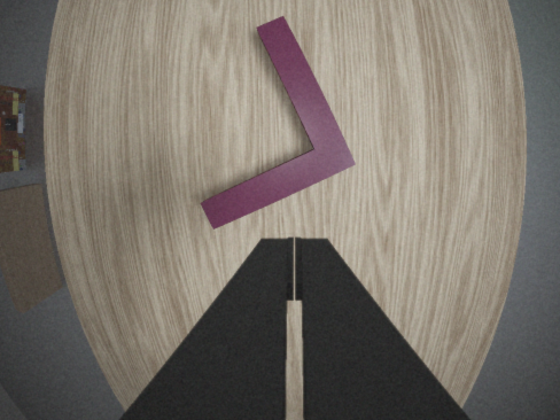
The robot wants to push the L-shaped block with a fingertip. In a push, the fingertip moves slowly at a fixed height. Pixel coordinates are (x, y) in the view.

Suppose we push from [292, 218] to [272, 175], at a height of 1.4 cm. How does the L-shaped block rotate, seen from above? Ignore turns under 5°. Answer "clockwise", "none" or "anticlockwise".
clockwise
